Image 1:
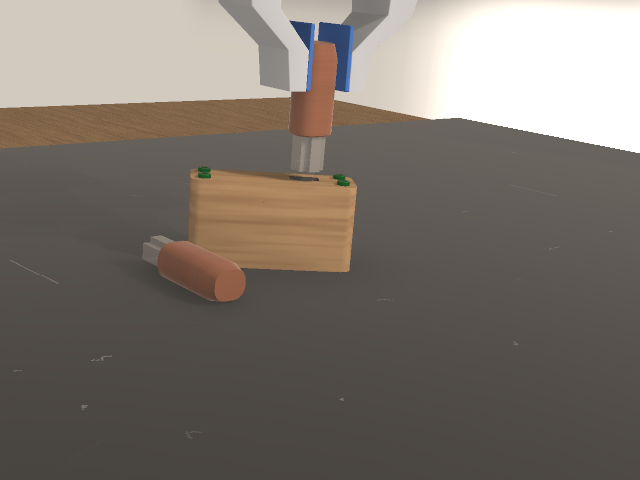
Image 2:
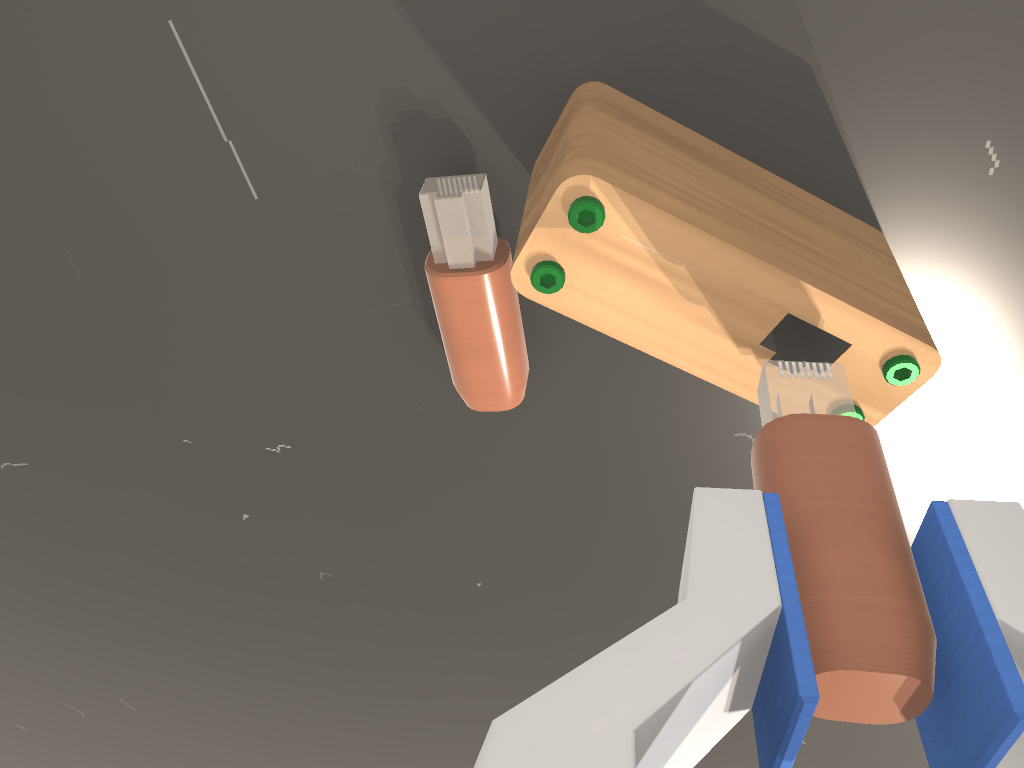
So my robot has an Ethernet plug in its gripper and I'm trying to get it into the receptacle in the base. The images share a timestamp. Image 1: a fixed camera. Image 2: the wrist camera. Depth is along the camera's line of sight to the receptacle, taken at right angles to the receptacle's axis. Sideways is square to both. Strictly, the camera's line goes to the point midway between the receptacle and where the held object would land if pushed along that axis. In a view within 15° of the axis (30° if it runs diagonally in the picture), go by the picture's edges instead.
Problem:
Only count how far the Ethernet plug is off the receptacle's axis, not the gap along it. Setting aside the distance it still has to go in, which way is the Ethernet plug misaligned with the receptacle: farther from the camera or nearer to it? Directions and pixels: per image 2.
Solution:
Farther

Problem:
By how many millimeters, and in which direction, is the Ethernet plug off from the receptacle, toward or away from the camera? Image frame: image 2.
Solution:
2.4 mm away from the camera

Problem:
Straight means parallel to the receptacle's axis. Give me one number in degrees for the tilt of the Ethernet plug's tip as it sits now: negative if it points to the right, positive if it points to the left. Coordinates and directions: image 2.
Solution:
-2°

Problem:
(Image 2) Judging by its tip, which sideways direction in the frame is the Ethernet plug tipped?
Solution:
Right

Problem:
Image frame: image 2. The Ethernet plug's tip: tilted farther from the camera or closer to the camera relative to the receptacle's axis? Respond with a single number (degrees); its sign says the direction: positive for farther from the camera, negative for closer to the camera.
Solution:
-1

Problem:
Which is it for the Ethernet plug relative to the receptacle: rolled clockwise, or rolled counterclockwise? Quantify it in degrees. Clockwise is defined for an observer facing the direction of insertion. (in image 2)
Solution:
Counterclockwise, 28°

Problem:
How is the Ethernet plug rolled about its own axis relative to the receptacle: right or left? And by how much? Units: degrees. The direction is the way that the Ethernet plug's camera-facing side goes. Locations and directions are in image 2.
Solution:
Left, 28°

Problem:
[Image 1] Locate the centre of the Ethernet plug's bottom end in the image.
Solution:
(306, 169)

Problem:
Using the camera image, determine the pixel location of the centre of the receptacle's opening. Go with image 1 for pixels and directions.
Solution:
(304, 178)

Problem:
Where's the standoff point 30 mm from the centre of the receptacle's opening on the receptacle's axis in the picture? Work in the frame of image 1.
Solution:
(309, 106)

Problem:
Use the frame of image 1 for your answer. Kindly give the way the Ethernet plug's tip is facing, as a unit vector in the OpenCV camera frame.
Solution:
[-0.08, 0.95, 0.29]

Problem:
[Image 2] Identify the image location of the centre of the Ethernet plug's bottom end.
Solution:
(798, 376)

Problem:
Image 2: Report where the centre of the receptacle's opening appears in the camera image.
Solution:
(805, 344)

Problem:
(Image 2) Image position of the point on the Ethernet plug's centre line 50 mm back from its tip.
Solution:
(859, 683)

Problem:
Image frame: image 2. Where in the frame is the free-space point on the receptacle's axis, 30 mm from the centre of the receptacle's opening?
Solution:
(843, 488)

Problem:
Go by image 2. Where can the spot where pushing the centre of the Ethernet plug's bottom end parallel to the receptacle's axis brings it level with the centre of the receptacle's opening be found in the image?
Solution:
(794, 358)

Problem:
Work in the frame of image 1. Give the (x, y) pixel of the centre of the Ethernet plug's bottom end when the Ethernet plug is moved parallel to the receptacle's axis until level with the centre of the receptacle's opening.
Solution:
(305, 180)

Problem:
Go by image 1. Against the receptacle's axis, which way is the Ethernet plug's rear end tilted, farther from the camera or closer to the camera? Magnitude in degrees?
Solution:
Closer, 2°

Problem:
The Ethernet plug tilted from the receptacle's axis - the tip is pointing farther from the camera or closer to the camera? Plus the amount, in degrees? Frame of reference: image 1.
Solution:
Farther, 2°
